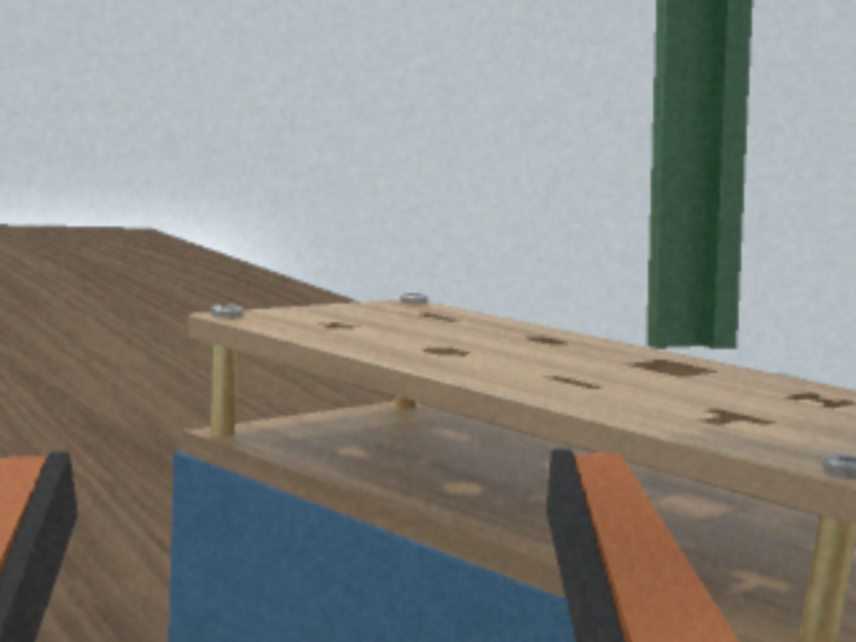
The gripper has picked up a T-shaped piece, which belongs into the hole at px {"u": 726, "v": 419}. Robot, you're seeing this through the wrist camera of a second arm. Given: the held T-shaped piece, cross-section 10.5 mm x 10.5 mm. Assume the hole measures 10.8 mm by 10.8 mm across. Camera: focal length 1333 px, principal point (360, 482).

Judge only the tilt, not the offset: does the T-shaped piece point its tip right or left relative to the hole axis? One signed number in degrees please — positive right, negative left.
6
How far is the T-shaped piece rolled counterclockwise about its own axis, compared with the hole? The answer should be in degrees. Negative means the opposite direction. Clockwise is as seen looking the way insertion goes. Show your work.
Across its tip, its midline runs from (651, 347) to (719, 343)
Matched to the hole, that would run from (664, 349) to (705, 341)
So it's rolled about 31° clockwise
Final answer: -31
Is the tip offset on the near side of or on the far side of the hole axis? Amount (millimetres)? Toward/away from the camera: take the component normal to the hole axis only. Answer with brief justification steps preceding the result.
Tip at (685, 345), hole at (726, 419)
Gap along the axis ≈ 12.3 mm
Pushed straight in, it lands at (674, 429)
Its miss has a component of 16.4 px to the near side
Scale that way ≈ 1.39 px/mm
Offset = 16.4 / 1.39 = 11.8 mm
Final answer: near side, 11.8 mm
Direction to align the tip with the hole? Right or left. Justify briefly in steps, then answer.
Tip at (685, 345), hole at (726, 419)
Gap along the axis ≈ 12.3 mm
Pushed straight in, it lands at (674, 429)
Its miss has a component of 50.7 px left
Scale that way ≈ 6.92 px/mm
Offset = 50.7 / 6.92 = 7.3 mm
Final answer: right
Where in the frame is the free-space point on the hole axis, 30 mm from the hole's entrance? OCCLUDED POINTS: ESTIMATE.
(756, 219)
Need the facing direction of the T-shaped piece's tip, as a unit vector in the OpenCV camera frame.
[0.02, 0.97, 0.24]
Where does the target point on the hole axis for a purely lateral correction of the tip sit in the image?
(738, 339)
